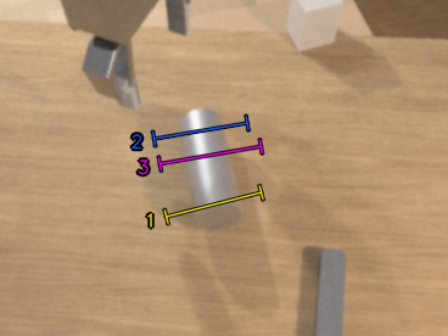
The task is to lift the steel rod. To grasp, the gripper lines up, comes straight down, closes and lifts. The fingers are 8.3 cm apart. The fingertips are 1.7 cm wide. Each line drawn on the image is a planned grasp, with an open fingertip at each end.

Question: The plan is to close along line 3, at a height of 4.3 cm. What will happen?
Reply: The fingers miss it, and close on air.
